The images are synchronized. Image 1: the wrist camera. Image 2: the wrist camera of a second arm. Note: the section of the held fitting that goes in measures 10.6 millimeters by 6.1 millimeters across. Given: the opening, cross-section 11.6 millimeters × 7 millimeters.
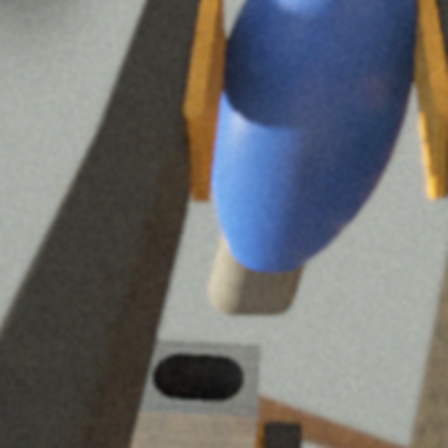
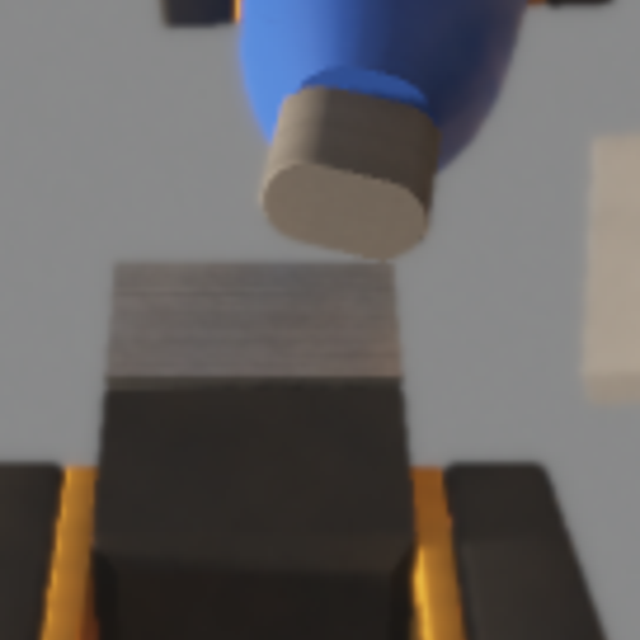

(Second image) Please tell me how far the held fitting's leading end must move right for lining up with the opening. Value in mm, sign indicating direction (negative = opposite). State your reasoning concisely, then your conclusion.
Tip at (343, 212), opening at (254, 339)
Gap along the axis ≈ 14.0 mm
Pushed straight in, it lands at (351, 348)
Its miss has a component of 97.3 px right
Scale that way ≈ 17.81 px/mm
Offset = 97.3 / 17.81 = 5.5 mm
So: -5.5
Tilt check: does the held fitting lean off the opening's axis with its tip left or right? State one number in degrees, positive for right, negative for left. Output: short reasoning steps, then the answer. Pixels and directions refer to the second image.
Tip at (343, 212)
20 mm back along its center line: (373, 57)
If it were straight, that would be at (334, 52)
The difference has a component of 39.0 px right
At about 14.7 px/mm, that's 39.0 / 14.7 = 2.7 mm
Its back end leans asin(2.7 / 20) = 8° that way, so its tip points left
So: -8
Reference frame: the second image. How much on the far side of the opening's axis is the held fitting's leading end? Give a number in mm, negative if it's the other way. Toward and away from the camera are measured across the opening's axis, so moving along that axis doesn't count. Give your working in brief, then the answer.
The second image: tip at (343, 212), opening at (254, 339)
The first image: tip at (250, 297), opening at (198, 377)
Let g be the gap along the axis, d the offset away from the second image's camera, and s the offset to the right in the second image
s ≈ 5.5 mm
In the second image it looks 7.8 mm out along the axis: 0.59 g - 0.81 d + 0.03 s = 7.8
In the first image it looks 9.1 mm out along the axis: 0.62 g + 0.78 d - 0.05 s = 9.1
Solving: g = 14.1 mm, d = 0.8 mm
So: 0.8
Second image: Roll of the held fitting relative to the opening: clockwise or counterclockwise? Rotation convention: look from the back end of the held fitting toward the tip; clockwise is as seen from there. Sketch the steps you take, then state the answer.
Across its tip, its midline runs from (264, 194) to (423, 231)
Matched to the opening, that would run from (263, 206) to (425, 218)
So it's rolled about 11° counterclockwise
So: counterclockwise
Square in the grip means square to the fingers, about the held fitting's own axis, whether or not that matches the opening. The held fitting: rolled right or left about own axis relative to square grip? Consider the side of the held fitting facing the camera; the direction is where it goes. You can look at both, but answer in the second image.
right
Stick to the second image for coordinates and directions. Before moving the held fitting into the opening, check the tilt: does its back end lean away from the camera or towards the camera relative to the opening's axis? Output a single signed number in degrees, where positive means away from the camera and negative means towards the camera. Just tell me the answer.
1
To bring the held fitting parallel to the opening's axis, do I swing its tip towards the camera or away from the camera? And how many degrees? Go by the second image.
away, 1 degree
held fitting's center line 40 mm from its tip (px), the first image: (330, 25)
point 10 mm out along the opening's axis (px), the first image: (202, 321)
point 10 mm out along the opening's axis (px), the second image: (254, 240)
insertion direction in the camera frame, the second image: [0.00, 0.60, -0.80]
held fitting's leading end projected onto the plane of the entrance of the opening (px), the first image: (242, 375)
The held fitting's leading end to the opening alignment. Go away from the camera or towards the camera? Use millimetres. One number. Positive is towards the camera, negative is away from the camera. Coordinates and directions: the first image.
0.7
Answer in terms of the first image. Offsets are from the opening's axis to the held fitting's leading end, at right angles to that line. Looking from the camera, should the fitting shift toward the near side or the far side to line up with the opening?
Near side
